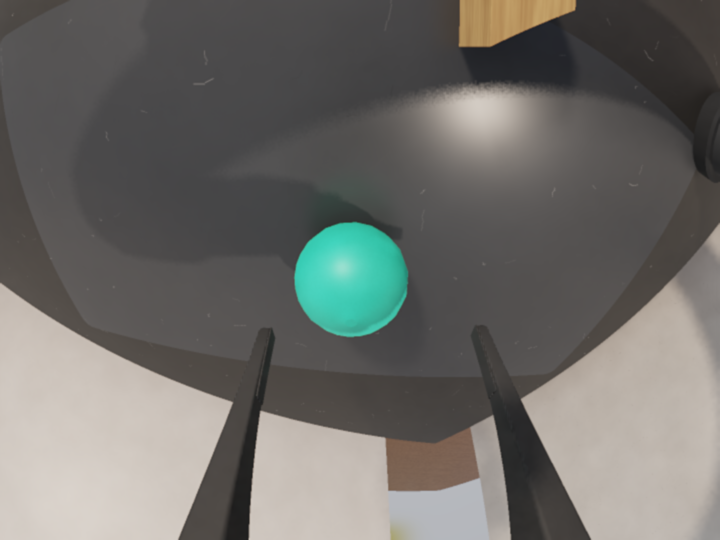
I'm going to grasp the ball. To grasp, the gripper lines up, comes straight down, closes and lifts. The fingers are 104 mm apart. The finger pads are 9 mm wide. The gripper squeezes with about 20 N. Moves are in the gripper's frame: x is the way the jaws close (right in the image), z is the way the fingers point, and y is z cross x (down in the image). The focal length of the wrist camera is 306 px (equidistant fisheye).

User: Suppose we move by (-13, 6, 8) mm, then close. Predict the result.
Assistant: The fingers miss it, and close on air.
